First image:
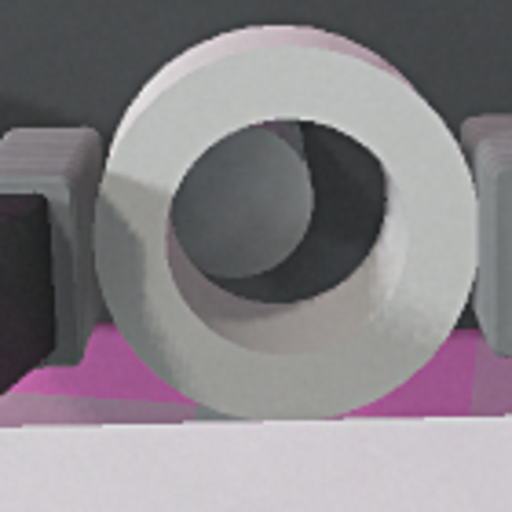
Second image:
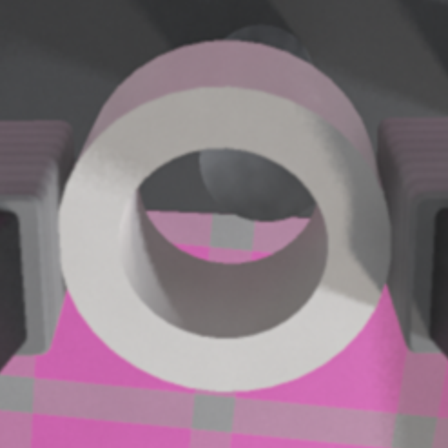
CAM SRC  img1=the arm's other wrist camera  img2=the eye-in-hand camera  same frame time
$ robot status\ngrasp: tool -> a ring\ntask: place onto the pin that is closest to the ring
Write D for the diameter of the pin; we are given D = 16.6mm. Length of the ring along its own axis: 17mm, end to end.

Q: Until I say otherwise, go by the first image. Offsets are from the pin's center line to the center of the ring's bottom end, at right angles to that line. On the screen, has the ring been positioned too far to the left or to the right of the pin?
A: It has been positioned too far to the right.

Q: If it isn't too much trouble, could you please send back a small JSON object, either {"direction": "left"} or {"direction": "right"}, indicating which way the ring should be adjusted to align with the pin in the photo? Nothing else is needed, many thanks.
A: {"direction": "left"}

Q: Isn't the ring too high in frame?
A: Yes

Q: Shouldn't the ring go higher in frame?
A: No

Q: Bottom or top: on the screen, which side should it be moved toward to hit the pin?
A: bottom
